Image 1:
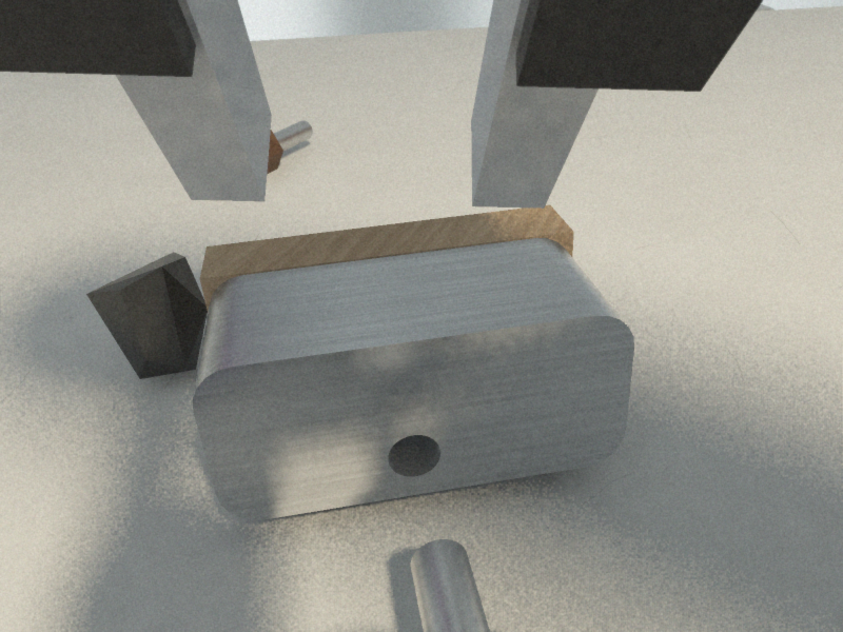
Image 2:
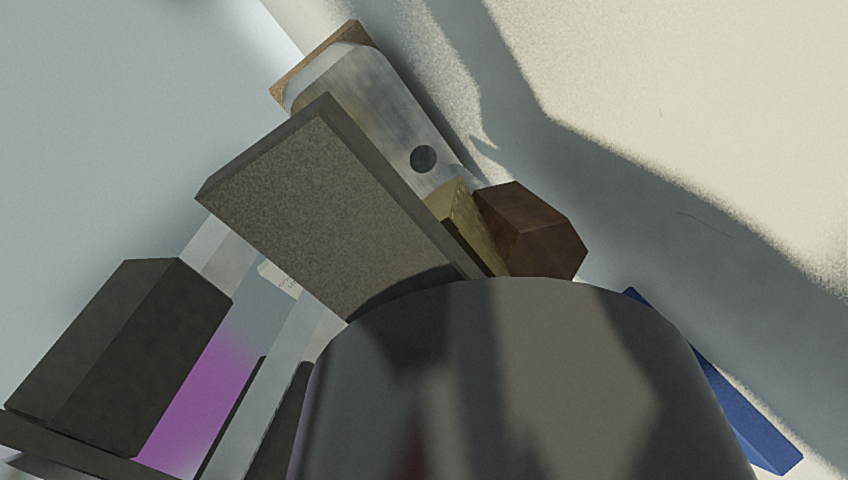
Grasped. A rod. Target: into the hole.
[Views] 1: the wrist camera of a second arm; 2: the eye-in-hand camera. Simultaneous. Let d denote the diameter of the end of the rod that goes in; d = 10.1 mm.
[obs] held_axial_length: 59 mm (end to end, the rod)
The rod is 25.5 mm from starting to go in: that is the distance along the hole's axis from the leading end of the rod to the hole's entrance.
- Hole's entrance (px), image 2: [423, 159]
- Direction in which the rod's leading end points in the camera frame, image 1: [-0.16, -0.44, 0.88]
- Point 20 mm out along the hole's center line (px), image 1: [431, 528]
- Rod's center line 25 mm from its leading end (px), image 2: [482, 206]

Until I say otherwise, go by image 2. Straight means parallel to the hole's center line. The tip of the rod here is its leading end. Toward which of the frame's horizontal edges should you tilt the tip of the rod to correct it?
Toward the bottom edge

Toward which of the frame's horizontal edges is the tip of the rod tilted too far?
Toward the top edge
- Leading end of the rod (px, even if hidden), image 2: [451, 177]
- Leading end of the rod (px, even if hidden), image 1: [437, 556]
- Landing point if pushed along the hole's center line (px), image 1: [415, 460]

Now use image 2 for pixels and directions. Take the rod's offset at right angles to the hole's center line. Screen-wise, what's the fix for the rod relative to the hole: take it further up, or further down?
Take it further down on the screen.
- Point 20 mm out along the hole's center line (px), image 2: [442, 174]
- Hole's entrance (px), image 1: [414, 456]
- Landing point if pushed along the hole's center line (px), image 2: [425, 157]
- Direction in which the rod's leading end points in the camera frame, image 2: [-0.30, -0.43, 0.85]

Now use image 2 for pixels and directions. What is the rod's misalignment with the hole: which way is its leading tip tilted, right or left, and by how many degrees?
Right, 2 degrees
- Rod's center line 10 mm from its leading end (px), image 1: [449, 601]

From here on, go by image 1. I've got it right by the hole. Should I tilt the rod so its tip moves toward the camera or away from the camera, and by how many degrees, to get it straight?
Tip toward the camera, 3°

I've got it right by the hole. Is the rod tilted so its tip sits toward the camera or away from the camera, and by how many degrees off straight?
Tip away from the camera, 3°

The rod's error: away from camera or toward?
Away from the camera.

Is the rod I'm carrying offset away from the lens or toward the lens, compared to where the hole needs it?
It's offset away from the lens.
